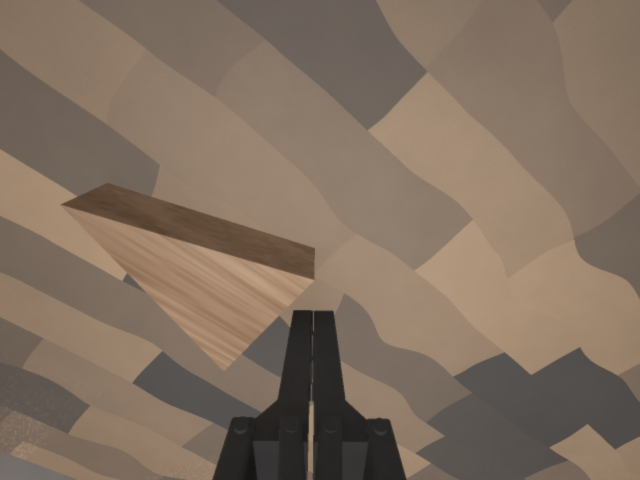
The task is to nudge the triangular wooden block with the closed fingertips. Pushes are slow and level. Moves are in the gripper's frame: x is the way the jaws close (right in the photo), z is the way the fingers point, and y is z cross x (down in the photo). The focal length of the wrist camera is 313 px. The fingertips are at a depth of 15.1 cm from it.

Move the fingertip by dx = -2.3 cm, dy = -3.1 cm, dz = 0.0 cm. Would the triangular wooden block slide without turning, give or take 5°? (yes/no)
no
